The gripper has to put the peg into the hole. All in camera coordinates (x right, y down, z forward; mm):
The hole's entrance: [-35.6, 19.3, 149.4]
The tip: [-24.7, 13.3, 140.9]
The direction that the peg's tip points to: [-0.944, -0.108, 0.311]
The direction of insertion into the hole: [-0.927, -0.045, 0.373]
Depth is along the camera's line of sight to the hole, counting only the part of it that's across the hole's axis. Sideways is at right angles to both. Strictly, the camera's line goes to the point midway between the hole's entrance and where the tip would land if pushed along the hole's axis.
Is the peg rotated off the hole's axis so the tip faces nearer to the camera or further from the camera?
nearer
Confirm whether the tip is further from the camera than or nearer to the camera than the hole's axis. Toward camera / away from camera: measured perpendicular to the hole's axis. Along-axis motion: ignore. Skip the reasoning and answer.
nearer
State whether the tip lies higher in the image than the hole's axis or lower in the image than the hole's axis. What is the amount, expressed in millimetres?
higher, 5.9 mm
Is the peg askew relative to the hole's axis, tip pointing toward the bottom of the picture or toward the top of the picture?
up
